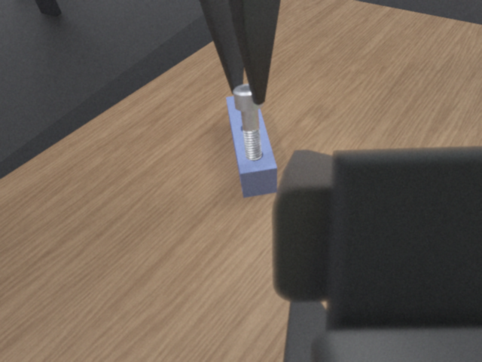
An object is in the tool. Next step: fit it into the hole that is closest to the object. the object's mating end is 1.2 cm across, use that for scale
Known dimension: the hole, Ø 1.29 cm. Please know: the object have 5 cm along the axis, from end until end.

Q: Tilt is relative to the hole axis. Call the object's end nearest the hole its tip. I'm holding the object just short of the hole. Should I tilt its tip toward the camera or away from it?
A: Away from the camera.
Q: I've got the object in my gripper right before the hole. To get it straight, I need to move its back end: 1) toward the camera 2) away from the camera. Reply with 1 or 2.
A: 1
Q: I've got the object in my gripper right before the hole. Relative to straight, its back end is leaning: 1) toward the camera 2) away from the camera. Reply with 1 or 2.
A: 2
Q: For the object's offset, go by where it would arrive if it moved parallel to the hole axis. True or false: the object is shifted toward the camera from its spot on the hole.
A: True
